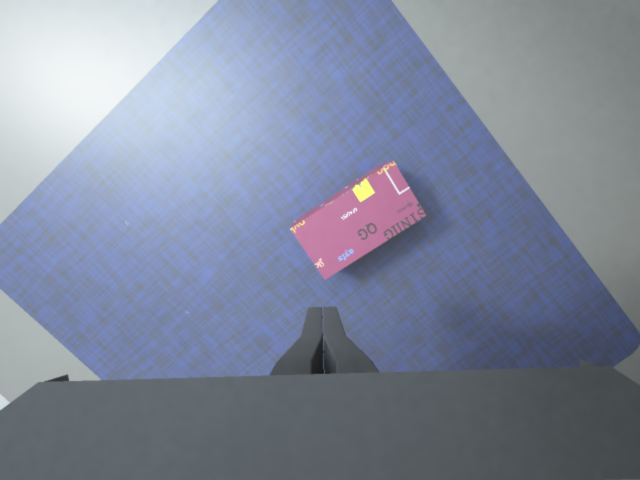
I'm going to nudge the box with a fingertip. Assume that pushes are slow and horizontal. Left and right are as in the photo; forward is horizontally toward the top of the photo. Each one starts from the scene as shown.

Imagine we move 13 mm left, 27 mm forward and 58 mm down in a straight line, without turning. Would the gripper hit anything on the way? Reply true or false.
false

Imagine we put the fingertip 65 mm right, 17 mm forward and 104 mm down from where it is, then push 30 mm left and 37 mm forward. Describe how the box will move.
It slides, and turns counterclockwise by about 45° (seen from above).

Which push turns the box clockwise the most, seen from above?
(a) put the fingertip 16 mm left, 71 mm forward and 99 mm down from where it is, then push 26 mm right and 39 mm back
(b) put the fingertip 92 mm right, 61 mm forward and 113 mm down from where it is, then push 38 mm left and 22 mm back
(b)

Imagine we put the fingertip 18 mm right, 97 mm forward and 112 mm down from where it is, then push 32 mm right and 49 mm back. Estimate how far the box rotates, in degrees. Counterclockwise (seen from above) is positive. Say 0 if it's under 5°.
-42

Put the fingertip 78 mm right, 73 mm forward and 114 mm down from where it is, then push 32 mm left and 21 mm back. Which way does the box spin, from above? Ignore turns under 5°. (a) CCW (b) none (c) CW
b
